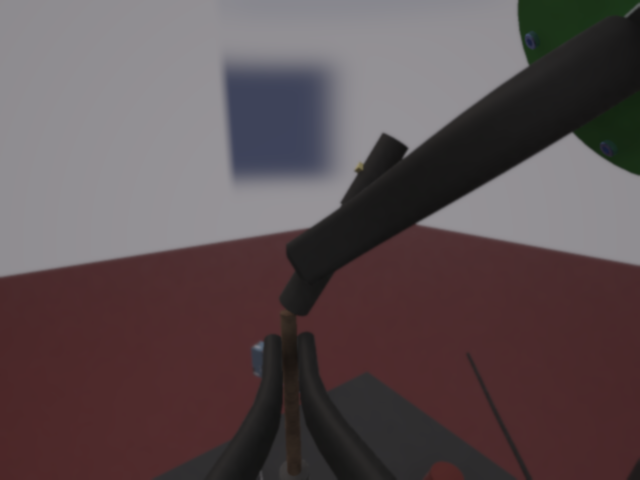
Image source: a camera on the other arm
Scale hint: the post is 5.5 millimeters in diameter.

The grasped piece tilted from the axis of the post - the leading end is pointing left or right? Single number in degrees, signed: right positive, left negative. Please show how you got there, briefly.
Leading end at x=293, y=305
50 mm back along its center line: x=375, y=172
If it were straight, that would be at x=287, y=149
The difference has a component of 85.3 px right
At about 3.33 px/mm, that's 85.3 / 3.33 = 25.6 mm
Its rear end leans asin(25.6 / 50) = 31° that way, so its leading end points left
So: -31

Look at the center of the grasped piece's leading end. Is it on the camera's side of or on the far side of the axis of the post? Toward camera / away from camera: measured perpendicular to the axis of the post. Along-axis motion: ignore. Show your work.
Leading end at x=293, y=305, post at x=288, y=312
Gap along the axis ≈ 3.3 mm
Pushed straight on, it lands at x=293, y=315
Its miss has a component of 3.0 px towards the camera
Scale that way ≈ 1.23 px/mm
Offset = 3.0 / 1.23 = 2.4 mm
So: Camera's side

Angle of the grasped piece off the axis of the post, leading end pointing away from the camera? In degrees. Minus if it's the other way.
7
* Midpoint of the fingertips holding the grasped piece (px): x=303, y=262
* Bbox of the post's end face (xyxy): [280, 309, 296, 315]
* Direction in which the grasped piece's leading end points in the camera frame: [-0.51, 0.83, 0.23]
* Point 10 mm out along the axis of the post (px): x=287, y=284
